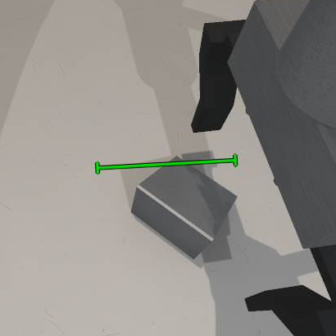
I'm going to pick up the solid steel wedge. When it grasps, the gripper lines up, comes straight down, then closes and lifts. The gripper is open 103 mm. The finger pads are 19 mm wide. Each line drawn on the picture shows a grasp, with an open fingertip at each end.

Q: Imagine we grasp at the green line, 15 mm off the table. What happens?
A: It slips out of the fingers as they lift.
